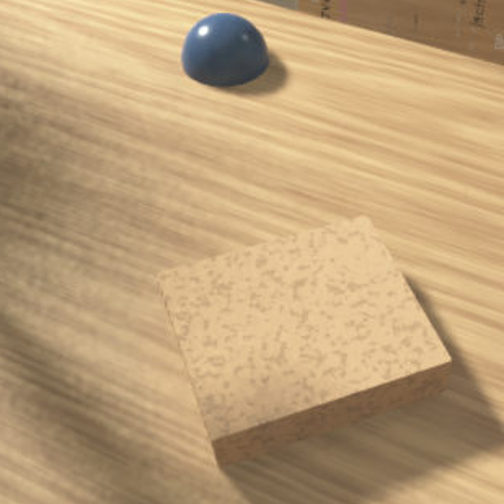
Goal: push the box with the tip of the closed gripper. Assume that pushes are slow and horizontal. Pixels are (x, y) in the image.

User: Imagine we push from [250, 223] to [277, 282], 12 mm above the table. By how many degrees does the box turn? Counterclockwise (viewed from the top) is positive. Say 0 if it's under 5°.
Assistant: 0
